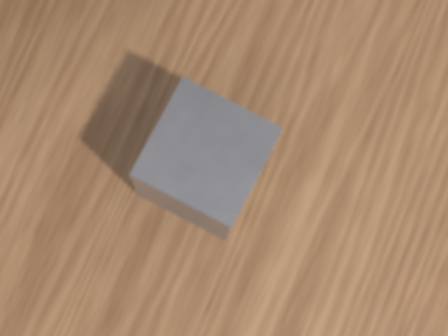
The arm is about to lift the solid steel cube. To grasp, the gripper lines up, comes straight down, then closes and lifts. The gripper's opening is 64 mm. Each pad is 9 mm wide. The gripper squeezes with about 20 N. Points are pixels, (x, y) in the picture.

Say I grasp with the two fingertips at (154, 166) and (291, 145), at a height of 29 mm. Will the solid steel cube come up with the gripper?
No.
